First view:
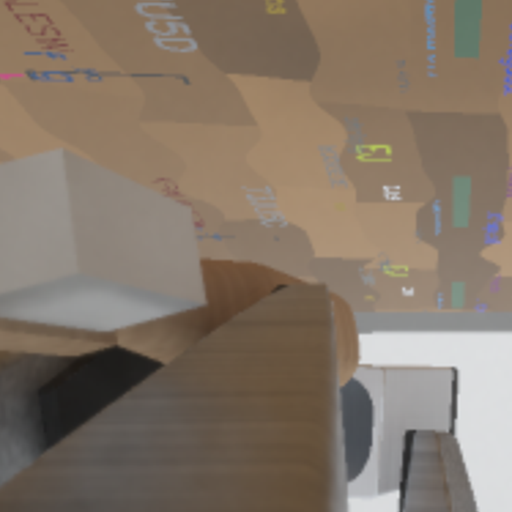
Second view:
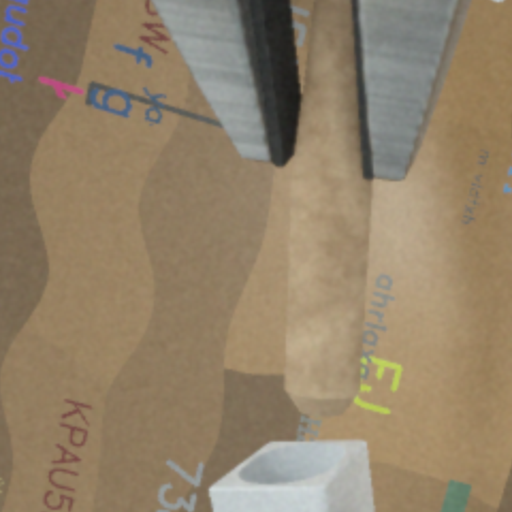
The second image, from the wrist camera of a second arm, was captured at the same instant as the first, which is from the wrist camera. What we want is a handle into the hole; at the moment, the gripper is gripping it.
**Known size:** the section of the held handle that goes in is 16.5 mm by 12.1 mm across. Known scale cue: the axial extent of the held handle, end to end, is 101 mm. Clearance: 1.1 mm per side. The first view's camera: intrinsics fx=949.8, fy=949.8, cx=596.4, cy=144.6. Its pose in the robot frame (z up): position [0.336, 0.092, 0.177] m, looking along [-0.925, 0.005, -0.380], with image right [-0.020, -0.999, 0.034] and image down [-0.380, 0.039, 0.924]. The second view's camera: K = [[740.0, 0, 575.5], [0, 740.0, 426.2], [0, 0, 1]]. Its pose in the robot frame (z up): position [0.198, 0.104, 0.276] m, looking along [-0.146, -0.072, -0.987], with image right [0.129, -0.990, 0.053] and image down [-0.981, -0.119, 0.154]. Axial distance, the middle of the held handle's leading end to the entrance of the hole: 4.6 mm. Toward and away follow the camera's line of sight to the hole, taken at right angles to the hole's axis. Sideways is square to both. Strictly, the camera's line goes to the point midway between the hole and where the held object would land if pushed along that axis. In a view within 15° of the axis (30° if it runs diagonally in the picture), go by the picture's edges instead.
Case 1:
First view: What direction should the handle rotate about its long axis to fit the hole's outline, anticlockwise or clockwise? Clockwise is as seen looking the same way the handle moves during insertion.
clockwise
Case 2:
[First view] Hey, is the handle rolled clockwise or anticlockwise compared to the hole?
anticlockwise
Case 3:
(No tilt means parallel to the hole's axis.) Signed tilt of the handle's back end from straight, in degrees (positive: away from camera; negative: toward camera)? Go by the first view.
-9.4°
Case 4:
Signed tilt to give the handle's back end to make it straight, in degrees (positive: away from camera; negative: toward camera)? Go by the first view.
+9.4°
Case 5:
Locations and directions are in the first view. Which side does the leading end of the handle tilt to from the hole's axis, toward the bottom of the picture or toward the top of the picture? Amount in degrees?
down, 1.5 degrees
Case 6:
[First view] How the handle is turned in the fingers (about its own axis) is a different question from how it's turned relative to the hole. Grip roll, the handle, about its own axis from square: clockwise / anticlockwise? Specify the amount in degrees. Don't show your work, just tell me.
anticlockwise, 14.3 degrees
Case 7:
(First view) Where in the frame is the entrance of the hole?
(332, 430)
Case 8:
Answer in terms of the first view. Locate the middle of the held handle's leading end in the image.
(328, 342)
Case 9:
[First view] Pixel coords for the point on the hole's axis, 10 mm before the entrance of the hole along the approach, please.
(305, 433)
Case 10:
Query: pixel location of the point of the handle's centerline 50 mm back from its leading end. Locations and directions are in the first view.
(206, 316)
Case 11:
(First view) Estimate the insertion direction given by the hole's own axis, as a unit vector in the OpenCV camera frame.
[0.17, 0.23, 0.96]
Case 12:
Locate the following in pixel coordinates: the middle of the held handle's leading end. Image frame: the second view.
(322, 408)
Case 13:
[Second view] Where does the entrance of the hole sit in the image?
(293, 462)
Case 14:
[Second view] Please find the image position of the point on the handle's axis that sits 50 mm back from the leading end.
(337, 101)
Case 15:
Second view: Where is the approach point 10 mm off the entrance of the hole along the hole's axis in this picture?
(284, 400)
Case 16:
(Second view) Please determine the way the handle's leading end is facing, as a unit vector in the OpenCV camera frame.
[-0.14, 0.95, 0.27]
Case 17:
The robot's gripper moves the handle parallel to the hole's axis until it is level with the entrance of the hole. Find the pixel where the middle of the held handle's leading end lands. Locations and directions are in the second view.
(325, 433)
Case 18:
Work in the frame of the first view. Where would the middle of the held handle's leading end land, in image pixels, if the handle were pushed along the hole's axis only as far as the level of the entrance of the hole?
(340, 343)
